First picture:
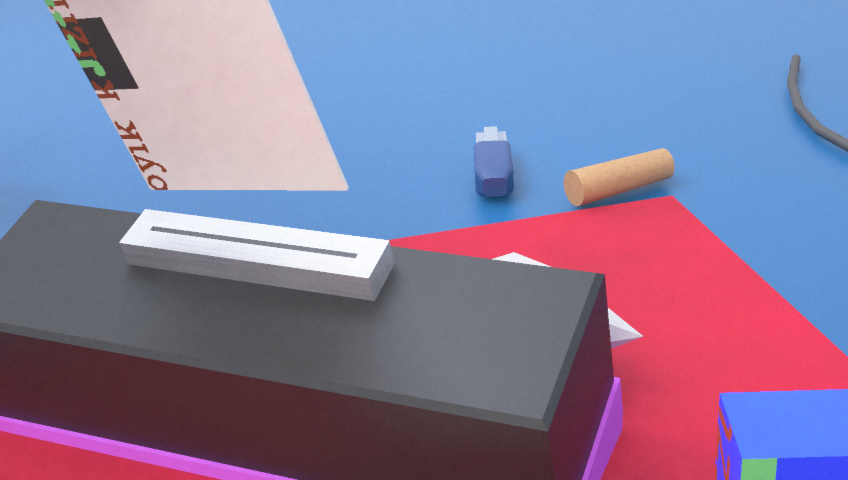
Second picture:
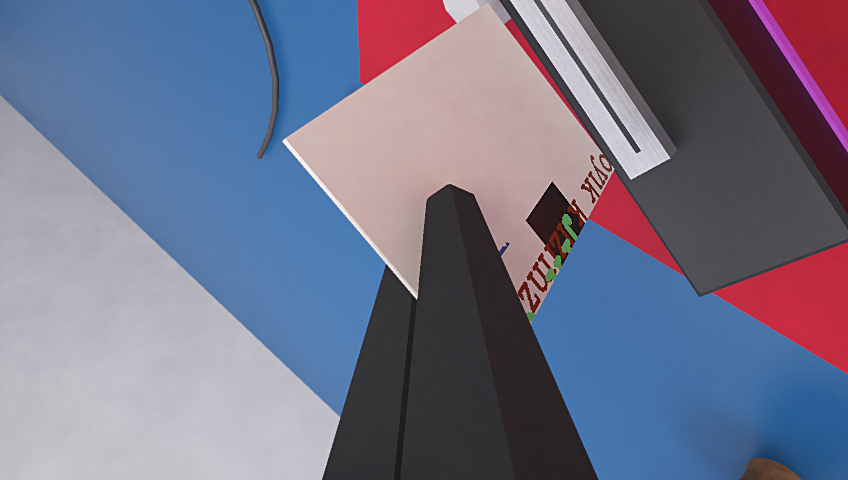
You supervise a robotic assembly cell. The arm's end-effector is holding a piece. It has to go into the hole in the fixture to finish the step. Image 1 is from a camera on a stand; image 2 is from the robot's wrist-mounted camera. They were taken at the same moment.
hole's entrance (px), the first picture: (250, 241)
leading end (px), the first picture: (245, 189)
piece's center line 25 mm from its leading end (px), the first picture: (201, 101)
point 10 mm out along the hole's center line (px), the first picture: (239, 208)
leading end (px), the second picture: (551, 88)
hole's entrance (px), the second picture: (582, 67)
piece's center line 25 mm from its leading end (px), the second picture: (518, 125)
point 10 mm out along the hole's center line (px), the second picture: (567, 76)
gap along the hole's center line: 12.0 mm
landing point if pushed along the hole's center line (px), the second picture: (568, 77)
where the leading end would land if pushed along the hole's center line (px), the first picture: (258, 228)

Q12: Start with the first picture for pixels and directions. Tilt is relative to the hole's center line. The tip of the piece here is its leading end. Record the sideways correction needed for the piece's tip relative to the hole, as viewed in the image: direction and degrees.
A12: Left, 7°

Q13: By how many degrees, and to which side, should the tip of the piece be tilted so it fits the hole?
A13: 7° to the left

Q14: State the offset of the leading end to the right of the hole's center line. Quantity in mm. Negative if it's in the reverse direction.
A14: 2.8

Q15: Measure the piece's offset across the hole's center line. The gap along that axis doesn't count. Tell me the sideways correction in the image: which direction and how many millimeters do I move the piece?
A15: Left, 2.8 mm

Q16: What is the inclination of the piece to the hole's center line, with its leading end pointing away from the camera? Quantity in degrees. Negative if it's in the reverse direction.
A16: -4

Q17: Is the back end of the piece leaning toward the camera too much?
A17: No

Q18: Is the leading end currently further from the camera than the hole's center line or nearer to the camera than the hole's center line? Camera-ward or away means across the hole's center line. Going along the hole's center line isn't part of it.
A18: further

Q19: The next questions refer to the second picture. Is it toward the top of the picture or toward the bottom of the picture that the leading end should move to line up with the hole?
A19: up

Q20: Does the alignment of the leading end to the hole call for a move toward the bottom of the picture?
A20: no
